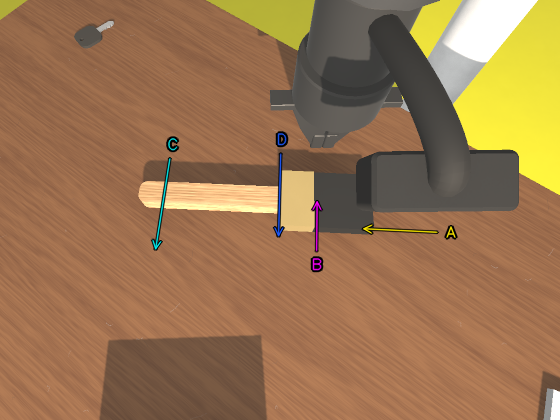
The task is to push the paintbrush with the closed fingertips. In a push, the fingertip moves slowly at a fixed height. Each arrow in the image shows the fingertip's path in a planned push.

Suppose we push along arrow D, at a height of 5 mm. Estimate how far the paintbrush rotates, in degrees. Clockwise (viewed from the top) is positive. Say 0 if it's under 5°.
25
